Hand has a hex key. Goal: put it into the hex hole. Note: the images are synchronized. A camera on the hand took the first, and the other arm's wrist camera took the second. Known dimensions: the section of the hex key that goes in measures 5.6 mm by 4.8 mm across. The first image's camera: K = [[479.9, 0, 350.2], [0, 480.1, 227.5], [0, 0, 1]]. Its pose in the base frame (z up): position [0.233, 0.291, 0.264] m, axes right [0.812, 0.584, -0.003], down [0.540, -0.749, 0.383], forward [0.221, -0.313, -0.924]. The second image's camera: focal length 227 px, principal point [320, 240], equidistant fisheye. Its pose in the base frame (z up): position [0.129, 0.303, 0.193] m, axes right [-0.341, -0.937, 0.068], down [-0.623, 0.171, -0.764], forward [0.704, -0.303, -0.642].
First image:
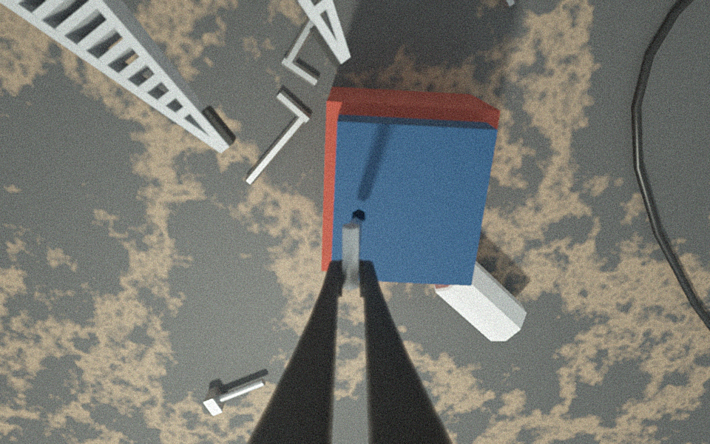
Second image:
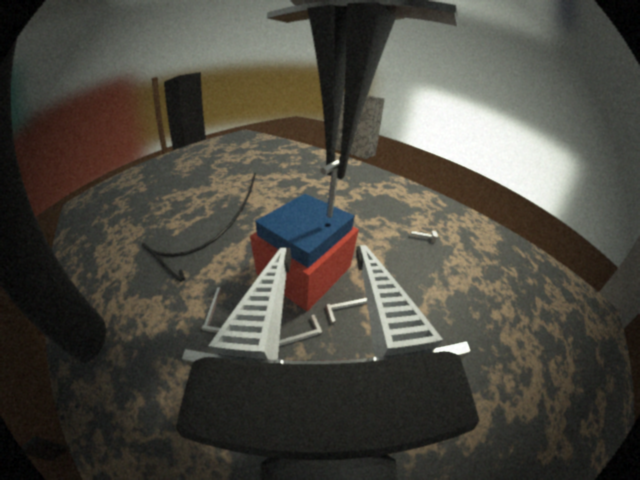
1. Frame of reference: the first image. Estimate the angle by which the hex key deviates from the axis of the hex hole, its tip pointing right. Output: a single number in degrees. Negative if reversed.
2
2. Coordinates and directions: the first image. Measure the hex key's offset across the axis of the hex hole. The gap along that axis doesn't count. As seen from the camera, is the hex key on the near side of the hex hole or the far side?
near
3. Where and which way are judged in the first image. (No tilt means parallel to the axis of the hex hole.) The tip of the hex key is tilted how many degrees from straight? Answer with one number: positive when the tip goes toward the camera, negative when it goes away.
-2°
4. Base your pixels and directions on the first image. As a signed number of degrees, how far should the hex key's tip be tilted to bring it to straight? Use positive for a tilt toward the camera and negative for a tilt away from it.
+2°
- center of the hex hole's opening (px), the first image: [359, 216]
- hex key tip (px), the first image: [356, 223]
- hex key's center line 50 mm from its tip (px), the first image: [350, 279]
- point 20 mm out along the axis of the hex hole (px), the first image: [359, 234]
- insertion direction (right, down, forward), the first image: [0.00, -0.38, 0.92]
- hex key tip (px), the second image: [329, 216]
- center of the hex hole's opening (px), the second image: [327, 224]
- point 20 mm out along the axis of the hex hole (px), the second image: [329, 206]
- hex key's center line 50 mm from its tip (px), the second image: [336, 163]
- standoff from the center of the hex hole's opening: 10.3 mm
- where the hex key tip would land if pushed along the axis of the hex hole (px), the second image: [328, 225]
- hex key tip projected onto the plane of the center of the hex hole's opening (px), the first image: [355, 214]
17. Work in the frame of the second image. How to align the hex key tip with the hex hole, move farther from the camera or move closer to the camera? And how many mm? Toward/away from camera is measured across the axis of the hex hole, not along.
farther, 1.2 mm
